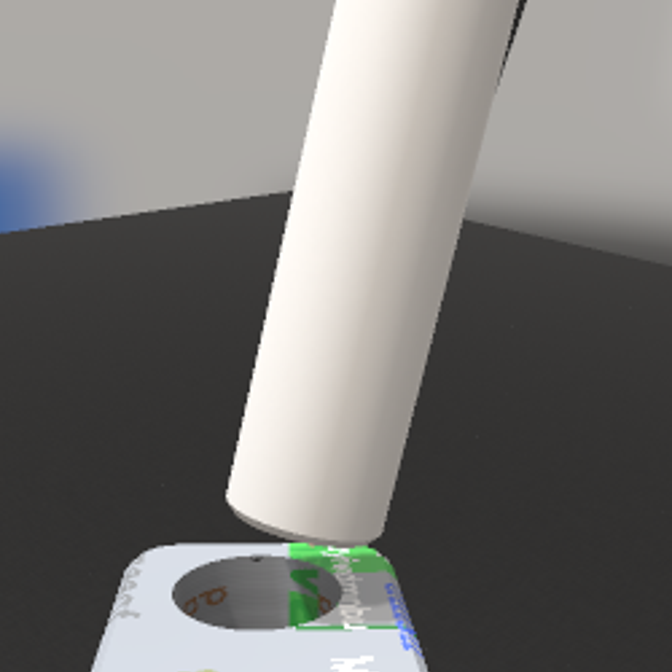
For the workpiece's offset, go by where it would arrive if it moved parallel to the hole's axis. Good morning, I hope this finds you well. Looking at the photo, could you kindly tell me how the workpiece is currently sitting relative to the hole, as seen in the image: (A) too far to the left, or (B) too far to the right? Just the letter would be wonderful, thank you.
B
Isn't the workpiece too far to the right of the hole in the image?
Yes
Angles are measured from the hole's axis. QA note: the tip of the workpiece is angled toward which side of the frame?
Left
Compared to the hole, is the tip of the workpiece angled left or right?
Left.
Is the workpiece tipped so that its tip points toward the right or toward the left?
Its tip points toward the left.
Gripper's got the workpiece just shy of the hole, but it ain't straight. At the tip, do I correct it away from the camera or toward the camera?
Away
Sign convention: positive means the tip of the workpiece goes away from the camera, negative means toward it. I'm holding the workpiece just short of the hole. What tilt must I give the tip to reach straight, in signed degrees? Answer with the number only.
5.3
